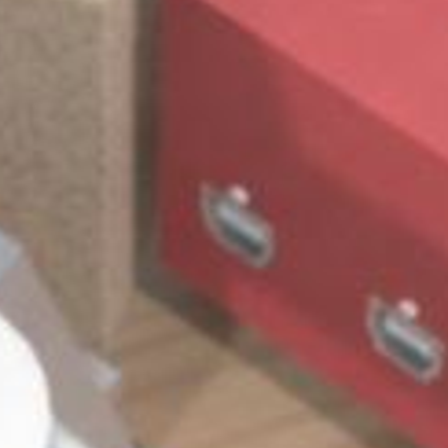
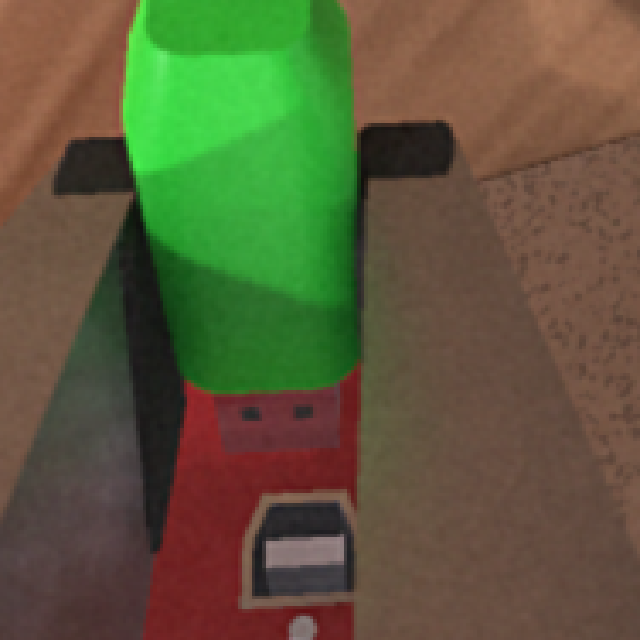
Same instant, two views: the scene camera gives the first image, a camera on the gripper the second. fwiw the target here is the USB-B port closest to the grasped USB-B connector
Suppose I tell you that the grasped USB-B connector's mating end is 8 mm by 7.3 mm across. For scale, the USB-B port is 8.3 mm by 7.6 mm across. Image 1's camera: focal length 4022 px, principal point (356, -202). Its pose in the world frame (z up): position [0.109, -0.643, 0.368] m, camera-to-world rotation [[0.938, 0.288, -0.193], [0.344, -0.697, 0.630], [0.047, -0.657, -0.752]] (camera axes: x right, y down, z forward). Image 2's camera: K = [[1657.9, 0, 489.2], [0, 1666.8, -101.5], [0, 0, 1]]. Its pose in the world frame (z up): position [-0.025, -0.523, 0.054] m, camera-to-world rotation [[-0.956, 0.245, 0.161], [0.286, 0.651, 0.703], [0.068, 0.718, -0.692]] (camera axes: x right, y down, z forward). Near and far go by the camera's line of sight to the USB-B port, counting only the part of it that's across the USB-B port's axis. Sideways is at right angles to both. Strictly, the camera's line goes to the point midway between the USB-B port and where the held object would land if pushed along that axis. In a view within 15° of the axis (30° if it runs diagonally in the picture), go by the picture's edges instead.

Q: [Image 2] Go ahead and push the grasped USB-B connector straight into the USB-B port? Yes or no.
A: Yes. It's lined up and straight, so push it straight in.
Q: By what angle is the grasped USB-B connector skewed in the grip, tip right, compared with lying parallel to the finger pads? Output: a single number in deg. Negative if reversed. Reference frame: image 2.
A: -1
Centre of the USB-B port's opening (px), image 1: (236, 228)
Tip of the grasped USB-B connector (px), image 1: (94, 370)
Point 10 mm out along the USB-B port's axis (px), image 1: (179, 285)
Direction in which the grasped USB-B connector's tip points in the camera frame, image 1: [0.62, -0.57, 0.54]
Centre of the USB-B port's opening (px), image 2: (303, 547)
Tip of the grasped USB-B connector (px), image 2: (283, 403)
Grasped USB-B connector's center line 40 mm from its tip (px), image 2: (235, 43)
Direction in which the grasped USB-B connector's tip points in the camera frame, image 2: [-0.02, 0.69, 0.72]
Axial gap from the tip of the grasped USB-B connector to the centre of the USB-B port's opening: 24.4 mm
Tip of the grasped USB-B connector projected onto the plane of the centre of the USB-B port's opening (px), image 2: (304, 547)
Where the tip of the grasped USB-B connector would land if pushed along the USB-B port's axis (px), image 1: (236, 228)
